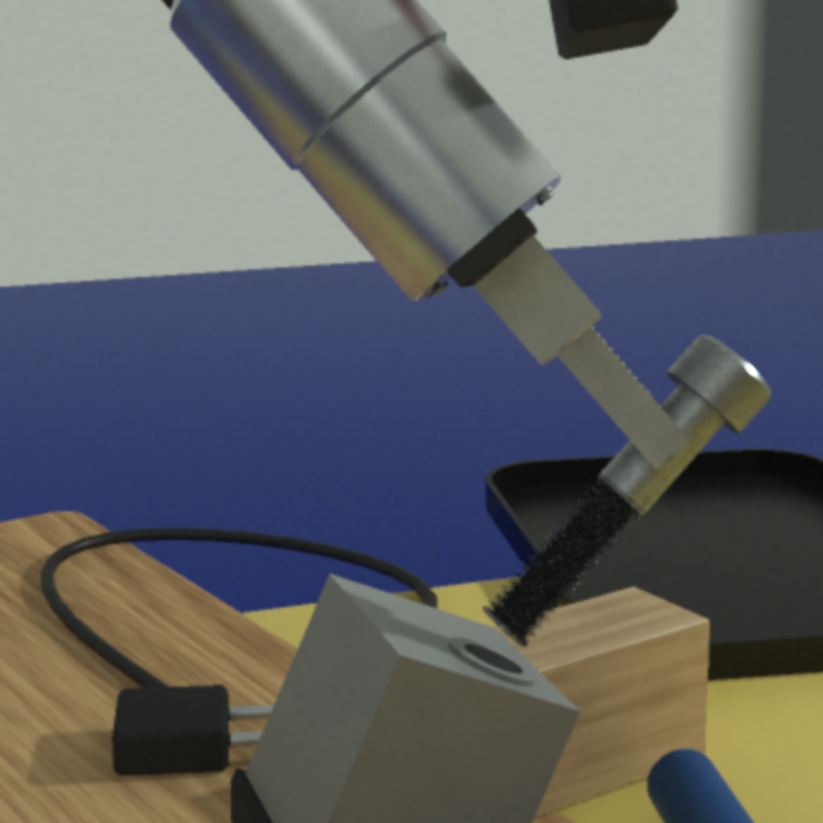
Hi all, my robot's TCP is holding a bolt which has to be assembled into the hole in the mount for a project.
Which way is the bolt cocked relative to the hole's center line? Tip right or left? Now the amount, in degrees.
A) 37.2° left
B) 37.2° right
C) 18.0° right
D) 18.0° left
D
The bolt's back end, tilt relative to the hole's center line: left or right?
right
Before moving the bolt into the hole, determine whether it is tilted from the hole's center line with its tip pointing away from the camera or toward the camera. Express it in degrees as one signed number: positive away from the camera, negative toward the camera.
-7.6
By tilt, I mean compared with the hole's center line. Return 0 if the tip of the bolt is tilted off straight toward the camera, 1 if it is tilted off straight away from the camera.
0
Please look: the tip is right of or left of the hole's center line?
left
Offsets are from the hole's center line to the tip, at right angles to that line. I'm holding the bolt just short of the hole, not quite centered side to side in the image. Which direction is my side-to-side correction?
Rightward.
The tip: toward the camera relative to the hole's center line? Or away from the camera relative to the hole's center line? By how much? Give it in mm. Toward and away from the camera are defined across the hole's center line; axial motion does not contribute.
Can't tell exactly from this view: probably between 0.0 mm and 10.0 mm away. I'd look again from closer, or from another side.
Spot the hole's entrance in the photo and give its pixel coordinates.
[493, 658]
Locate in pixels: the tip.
[503, 628]
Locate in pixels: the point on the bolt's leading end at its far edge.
[503, 625]
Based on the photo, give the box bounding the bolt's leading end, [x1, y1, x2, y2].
[482, 609, 523, 647]
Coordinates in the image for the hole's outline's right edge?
[523, 672]
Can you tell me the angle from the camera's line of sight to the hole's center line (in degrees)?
77.6°
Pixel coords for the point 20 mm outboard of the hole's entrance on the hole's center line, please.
[523, 589]
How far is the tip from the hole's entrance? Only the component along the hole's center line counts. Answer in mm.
7.7 mm
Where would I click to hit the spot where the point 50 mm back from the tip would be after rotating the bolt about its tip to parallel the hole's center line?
[578, 454]
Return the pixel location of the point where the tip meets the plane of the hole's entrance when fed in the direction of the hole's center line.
[491, 655]
